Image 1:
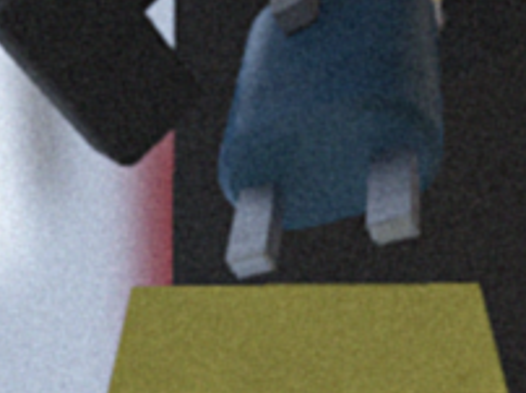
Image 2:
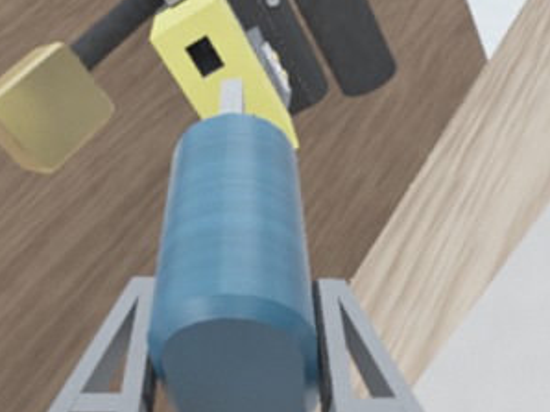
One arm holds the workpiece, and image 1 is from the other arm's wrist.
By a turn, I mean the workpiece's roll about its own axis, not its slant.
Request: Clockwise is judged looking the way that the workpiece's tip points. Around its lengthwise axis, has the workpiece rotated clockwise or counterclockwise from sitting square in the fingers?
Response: counterclockwise

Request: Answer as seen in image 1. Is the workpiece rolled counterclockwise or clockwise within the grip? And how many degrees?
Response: clockwise, 6.6°

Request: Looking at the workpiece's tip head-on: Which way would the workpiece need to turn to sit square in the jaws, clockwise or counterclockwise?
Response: counterclockwise
